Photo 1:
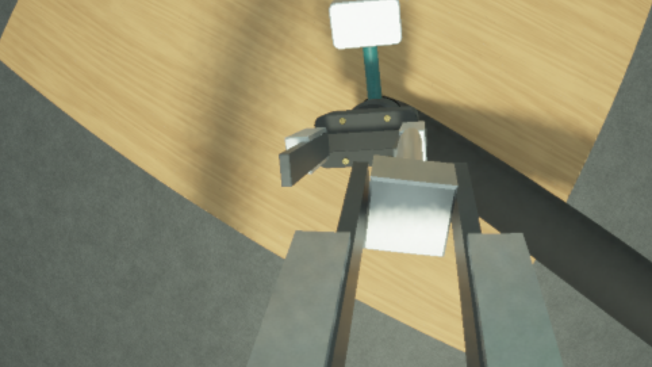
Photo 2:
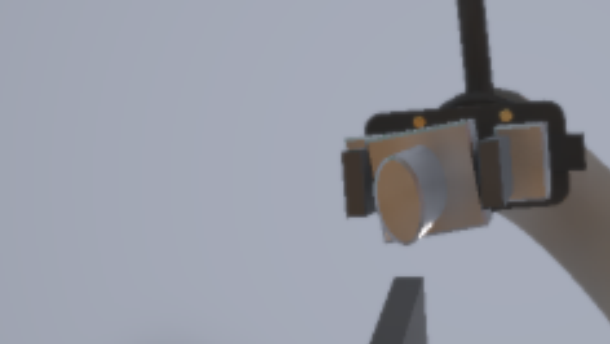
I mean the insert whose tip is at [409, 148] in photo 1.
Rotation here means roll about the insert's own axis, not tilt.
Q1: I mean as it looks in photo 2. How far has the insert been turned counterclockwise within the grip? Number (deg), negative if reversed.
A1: 6
